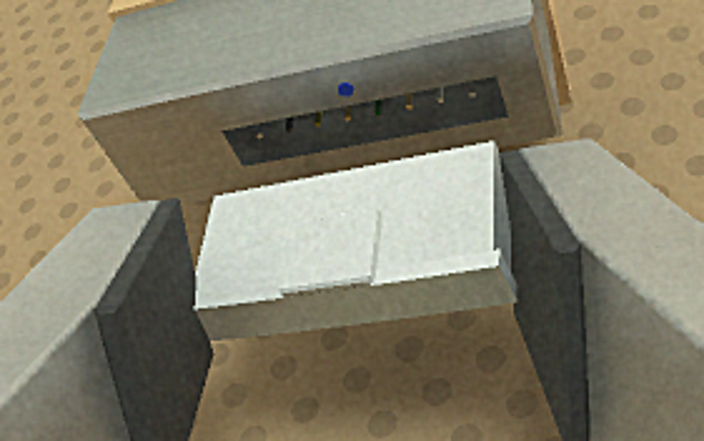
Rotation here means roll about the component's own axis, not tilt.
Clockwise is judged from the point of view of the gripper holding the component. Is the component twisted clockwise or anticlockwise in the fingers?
anticlockwise
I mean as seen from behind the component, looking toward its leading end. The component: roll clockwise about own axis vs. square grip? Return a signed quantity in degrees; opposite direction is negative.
-16.6
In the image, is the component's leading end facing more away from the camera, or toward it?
away
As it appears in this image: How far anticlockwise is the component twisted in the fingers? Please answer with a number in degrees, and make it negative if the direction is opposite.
16.6
